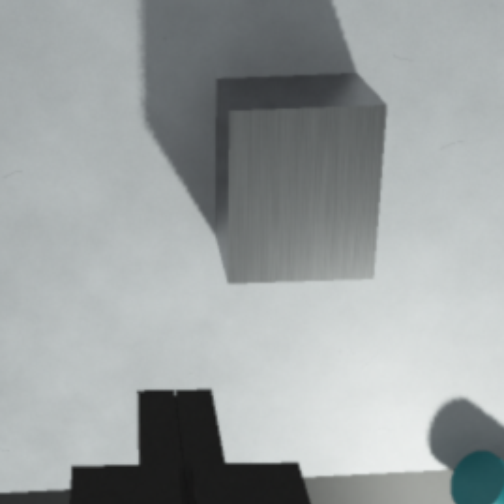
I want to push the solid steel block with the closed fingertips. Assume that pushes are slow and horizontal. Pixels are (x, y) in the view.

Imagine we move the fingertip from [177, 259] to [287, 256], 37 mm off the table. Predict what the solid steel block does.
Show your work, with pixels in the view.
In the view, it goes mostly right.
The center of mass is at [293, 176]. Projected to the push's height, it's at [301, 193].
The push's line passes below the center of mass.
Pushing right, below the center of mass, turns it counterclockwise.
Answer: It slides, and turns counterclockwise by about 30° (seen from above).
